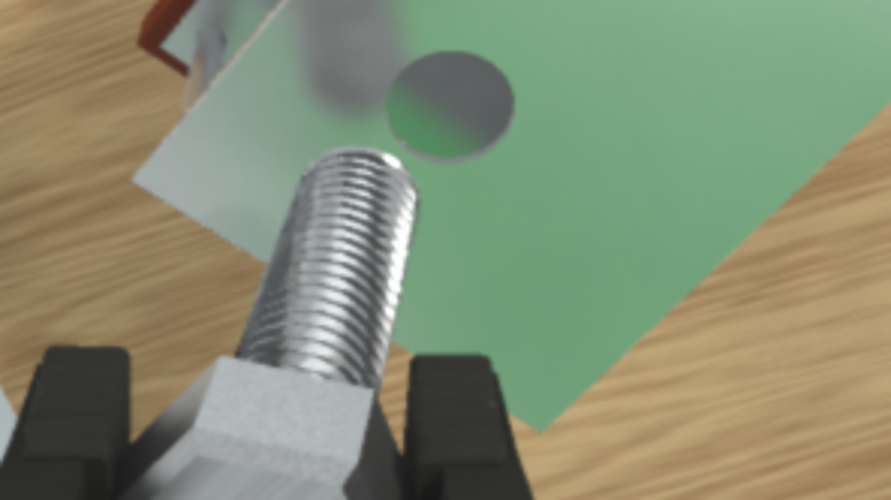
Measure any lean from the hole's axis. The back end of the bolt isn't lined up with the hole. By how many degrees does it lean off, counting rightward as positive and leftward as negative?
-8°

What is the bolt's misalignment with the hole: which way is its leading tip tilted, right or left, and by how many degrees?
Right, 8 degrees

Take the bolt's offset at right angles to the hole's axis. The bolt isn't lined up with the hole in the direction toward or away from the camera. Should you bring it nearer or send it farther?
Nearer

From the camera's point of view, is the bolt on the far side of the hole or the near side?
The far side

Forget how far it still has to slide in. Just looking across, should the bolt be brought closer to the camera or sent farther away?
closer

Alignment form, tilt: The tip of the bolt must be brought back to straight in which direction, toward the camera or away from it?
The tip must be brought back 5° toward the camera.

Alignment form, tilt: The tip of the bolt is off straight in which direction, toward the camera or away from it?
The tip is off straight by 5° away from the camera.

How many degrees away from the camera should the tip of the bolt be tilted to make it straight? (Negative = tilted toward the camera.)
-5°

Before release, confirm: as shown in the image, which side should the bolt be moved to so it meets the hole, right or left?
Right

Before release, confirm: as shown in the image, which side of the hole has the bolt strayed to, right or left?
Left
